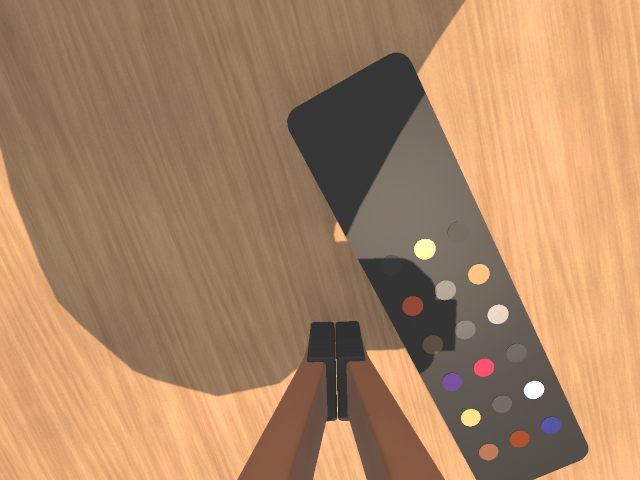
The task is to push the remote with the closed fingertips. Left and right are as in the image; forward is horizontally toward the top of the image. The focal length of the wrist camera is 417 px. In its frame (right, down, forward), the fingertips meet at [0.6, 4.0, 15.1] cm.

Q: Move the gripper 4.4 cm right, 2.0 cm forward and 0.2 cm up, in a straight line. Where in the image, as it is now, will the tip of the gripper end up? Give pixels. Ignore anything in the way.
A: [465, 299]

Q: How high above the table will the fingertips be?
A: 1.3 cm

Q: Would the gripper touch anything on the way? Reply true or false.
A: true
